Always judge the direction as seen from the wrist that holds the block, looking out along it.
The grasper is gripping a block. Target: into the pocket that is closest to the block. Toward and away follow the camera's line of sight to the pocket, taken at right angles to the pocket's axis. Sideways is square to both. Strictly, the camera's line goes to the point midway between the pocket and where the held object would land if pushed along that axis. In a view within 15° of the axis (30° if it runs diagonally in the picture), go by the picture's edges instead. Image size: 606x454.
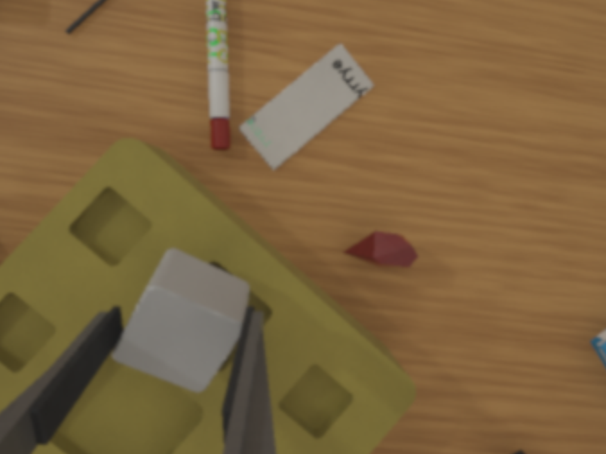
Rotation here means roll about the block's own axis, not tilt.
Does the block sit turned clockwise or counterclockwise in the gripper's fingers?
clockwise
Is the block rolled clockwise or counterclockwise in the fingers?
clockwise
